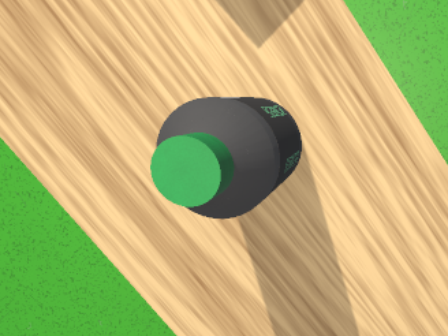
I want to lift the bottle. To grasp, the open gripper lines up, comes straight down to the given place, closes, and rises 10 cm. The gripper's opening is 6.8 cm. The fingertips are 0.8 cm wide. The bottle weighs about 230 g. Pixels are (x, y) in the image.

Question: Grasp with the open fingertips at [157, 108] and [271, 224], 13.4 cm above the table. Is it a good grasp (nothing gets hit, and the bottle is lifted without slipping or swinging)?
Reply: Yes.
